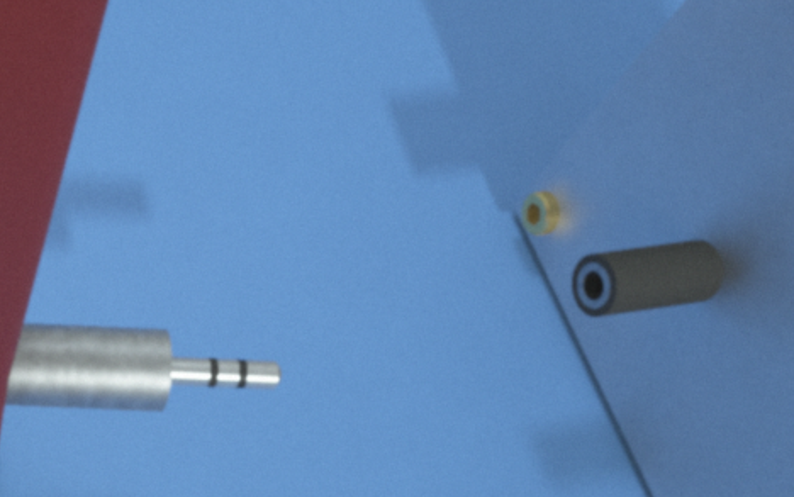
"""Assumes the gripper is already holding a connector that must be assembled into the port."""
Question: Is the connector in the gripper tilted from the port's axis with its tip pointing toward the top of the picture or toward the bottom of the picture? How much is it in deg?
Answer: Down, 11°

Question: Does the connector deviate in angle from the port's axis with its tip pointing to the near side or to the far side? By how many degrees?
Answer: Near side, 6°

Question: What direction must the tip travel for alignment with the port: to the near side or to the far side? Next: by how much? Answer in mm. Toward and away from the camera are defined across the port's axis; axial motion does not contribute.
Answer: Far side, 2.5 mm

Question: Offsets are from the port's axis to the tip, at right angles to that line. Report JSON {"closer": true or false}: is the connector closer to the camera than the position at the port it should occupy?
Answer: {"closer": true}
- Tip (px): (278,375)
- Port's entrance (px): (593,285)
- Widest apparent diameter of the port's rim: 30 px
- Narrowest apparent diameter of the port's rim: 21 px
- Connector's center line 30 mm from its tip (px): (31,364)
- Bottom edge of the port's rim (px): (595,300)
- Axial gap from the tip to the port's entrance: 44.8 mm
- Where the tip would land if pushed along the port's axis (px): (613,326)
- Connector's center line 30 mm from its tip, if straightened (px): (36,410)
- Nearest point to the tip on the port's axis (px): (263,332)
